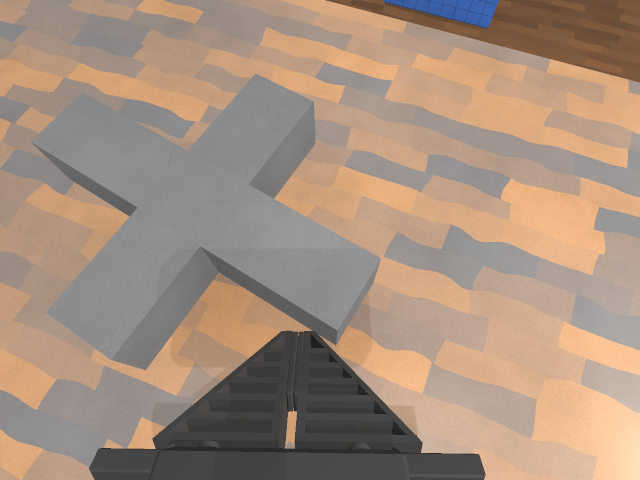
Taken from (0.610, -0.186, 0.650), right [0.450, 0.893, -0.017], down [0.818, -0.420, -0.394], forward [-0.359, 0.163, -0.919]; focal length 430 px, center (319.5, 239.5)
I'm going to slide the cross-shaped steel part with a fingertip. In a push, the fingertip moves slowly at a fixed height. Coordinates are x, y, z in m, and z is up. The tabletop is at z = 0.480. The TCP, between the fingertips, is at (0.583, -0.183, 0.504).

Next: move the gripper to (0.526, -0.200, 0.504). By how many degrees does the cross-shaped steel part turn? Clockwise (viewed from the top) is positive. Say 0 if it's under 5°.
0
